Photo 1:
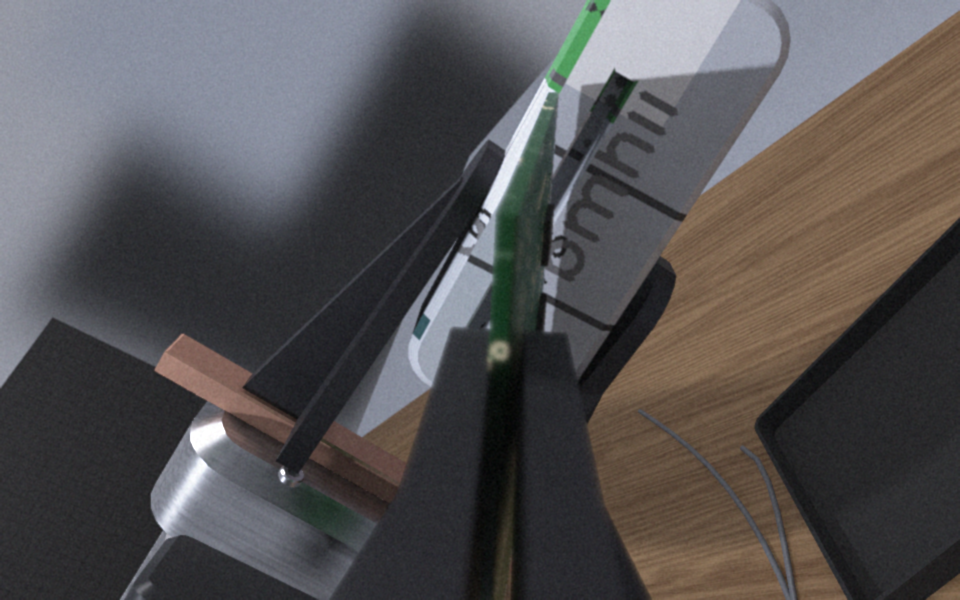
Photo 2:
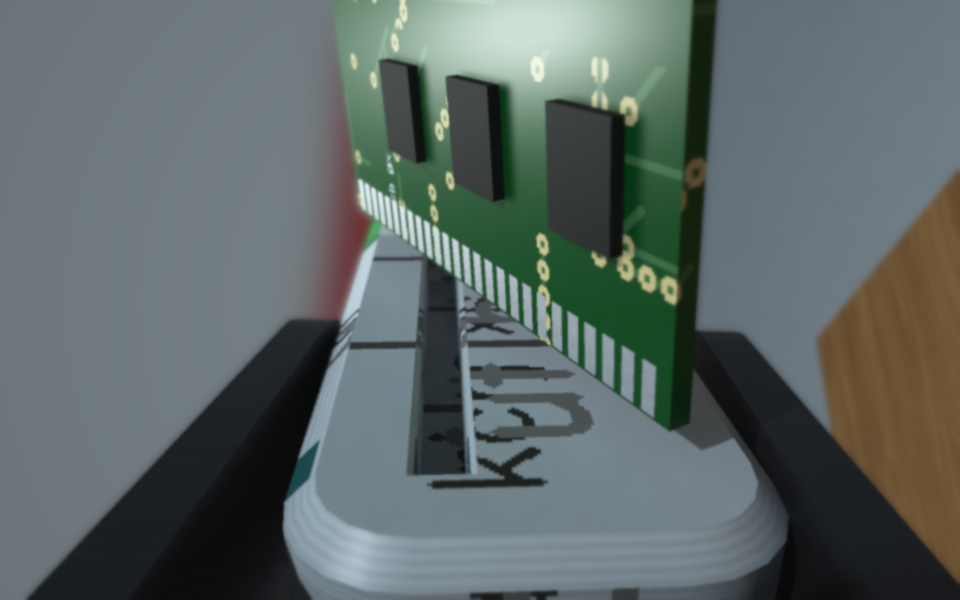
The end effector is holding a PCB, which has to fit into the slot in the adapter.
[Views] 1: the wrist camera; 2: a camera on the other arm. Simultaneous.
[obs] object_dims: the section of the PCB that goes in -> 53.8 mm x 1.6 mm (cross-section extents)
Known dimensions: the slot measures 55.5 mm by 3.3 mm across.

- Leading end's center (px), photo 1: (540, 260)
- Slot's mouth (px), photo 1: (535, 230)
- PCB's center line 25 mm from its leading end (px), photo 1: (528, 323)
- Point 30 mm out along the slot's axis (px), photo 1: (540, 296)
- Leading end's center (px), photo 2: (472, 283)
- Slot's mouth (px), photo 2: (441, 301)
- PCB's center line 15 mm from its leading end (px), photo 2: (460, 113)
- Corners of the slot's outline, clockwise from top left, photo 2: (428, 222), (454, 222), (469, 469), (414, 470)
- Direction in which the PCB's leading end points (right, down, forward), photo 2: [0.06, 0.90, 0.42]
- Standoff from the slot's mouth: 3 mm
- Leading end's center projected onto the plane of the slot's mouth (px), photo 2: (472, 315)
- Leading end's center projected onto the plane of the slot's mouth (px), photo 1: (540, 254)
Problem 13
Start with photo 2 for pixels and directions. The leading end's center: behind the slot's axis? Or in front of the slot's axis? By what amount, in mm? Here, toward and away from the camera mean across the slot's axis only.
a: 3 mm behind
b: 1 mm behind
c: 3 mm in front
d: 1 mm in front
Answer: c
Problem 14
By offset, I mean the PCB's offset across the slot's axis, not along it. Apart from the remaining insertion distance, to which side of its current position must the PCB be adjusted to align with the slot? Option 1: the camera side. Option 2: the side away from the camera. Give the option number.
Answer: 2
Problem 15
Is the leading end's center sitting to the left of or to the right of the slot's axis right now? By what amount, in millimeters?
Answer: 3 mm right
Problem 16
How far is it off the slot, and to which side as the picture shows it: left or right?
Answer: 3 mm to the right
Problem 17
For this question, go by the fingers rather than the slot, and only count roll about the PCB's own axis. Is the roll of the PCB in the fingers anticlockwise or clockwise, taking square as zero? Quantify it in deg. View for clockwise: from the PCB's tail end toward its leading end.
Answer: 0.6° clockwise
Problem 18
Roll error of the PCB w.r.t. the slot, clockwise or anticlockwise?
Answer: Anticlockwise
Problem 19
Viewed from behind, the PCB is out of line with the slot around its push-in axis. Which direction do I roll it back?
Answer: Clockwise
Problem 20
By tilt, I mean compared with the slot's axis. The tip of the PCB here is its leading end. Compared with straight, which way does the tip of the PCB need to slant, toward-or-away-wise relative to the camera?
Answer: Toward the camera
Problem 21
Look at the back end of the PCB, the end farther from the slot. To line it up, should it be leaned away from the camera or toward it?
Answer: Away
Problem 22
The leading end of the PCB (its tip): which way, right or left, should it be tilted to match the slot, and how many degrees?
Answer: Left, 4.1°
